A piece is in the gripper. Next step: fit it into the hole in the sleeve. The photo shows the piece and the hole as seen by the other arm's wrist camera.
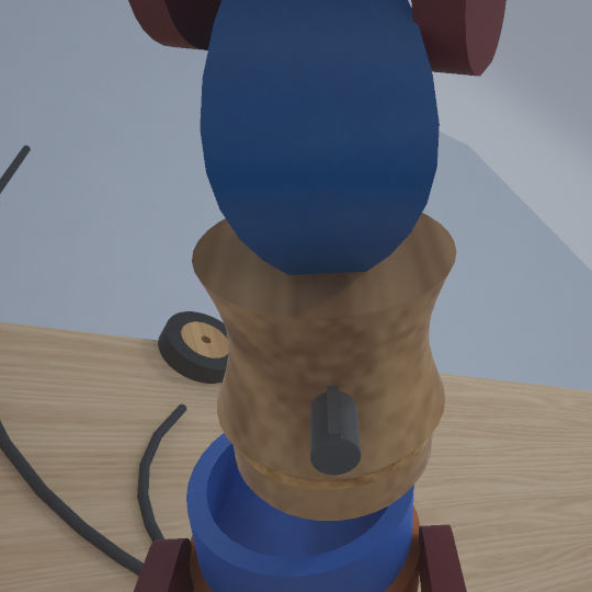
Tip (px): (334, 445)
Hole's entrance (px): (302, 477)
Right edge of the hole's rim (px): (394, 468)
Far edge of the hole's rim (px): (300, 415)
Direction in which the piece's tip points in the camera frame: [-0.01, 0.85, 0.53]
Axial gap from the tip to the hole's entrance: 7.2 mm
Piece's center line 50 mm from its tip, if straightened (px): (318, 96)
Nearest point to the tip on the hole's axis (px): (299, 442)
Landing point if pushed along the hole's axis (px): (336, 480)
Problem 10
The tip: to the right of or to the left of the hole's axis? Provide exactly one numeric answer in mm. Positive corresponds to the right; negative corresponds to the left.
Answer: 5.1
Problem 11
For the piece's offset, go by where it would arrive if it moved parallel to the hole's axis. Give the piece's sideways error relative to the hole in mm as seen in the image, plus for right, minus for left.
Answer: +5.1 mm
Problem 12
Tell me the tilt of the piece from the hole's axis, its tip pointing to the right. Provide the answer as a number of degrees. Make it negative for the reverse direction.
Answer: 0
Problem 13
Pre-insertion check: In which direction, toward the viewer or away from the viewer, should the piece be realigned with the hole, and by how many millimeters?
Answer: Away from the viewer, 1.4 mm
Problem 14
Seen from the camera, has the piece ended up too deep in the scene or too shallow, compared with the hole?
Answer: Too shallow
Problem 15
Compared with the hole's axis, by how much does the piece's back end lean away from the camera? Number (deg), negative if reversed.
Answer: -1
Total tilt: 1°
